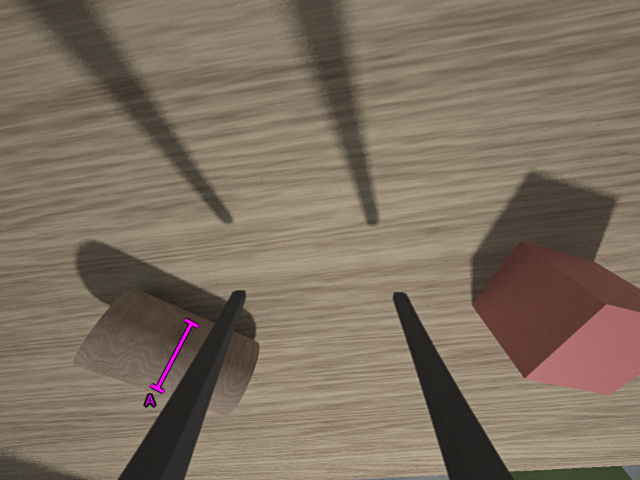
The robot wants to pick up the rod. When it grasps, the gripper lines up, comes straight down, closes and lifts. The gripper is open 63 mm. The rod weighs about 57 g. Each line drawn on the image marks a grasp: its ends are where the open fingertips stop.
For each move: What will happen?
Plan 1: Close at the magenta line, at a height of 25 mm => It's held firmly, and lifts cleanly.
